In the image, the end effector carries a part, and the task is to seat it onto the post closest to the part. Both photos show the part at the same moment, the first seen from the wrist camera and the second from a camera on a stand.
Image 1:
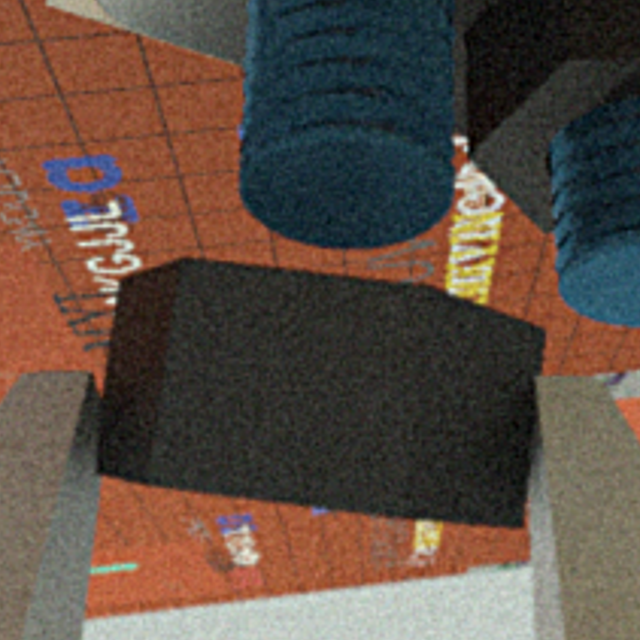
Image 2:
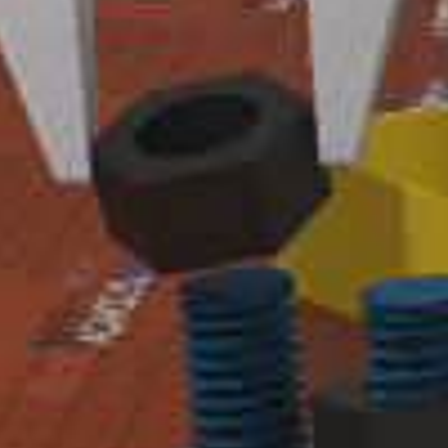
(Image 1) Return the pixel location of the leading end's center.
(330, 302)

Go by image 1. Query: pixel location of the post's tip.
(346, 199)

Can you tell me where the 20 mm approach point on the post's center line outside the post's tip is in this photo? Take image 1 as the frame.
(341, 371)

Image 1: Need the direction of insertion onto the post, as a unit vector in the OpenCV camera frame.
[0.00, -0.90, 0.43]

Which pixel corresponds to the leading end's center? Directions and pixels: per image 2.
(222, 217)

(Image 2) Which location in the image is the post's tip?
(234, 278)

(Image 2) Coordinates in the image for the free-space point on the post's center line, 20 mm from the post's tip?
(225, 176)

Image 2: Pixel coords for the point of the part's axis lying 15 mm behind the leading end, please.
(204, 149)

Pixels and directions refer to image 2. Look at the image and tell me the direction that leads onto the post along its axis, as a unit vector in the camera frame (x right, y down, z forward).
[0.08, 0.98, 0.19]

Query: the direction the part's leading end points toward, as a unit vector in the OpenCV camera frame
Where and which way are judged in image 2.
[0.22, 0.84, 0.49]

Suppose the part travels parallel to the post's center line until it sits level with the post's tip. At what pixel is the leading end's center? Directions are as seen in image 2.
(228, 279)

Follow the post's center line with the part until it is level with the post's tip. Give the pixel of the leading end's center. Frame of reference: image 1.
(334, 200)

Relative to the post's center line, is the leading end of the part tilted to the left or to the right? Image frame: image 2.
Right

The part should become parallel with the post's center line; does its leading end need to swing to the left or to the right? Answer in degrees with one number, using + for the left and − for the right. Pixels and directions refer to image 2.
9

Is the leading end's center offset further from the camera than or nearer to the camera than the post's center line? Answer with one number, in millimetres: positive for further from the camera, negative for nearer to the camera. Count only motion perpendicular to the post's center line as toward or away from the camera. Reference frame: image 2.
0.1

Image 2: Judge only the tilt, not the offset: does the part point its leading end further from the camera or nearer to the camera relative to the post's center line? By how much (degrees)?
Further, 19°

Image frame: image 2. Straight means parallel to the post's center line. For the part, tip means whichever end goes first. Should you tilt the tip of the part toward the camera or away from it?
toward

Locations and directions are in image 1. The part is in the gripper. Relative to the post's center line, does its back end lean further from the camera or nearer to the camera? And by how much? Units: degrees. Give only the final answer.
Further, 20°

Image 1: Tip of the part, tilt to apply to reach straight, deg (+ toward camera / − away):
-20°
